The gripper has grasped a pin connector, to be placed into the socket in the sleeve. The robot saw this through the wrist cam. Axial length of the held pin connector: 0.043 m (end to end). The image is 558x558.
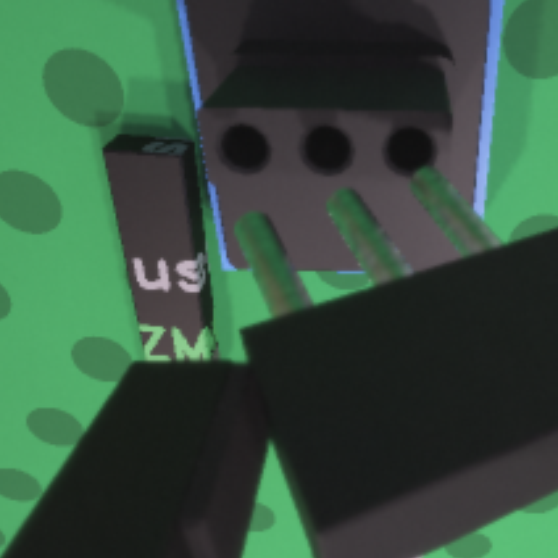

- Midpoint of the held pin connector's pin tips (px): (343,203)
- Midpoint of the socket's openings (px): (326,149)
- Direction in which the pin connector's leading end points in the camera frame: [-0.43, -0.64, 0.64]
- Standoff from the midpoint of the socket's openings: 11.5 mm
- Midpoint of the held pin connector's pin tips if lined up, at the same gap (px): (316,183)
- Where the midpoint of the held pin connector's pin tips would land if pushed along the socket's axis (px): (350,168)
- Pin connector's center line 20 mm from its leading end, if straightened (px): (326,288)

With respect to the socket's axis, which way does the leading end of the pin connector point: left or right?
Left

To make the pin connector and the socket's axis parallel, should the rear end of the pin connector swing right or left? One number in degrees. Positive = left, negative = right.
28

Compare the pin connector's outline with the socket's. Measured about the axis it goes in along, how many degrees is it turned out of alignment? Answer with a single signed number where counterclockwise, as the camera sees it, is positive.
+2 degrees

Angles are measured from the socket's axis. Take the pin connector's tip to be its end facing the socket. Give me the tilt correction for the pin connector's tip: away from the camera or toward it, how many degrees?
Away from the camera, 4°

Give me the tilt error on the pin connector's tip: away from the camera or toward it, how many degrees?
Toward the camera, 4°

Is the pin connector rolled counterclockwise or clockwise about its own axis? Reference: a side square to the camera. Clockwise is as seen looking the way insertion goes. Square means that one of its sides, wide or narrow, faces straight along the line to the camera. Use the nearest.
Clockwise

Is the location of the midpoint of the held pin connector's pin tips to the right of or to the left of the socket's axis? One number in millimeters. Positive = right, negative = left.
3.9

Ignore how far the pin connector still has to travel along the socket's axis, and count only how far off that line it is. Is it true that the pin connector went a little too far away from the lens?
Yes

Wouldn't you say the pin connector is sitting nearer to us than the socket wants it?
No
